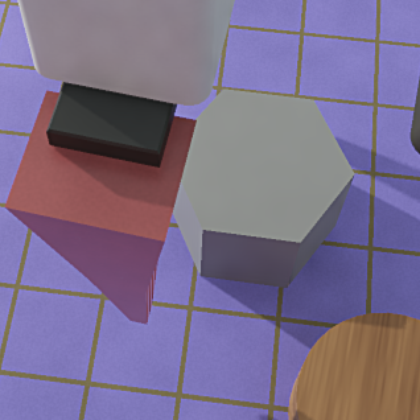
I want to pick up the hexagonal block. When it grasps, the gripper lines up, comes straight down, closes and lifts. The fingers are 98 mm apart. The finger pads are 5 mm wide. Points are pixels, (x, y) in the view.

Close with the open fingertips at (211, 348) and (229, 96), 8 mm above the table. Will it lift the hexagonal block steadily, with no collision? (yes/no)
yes
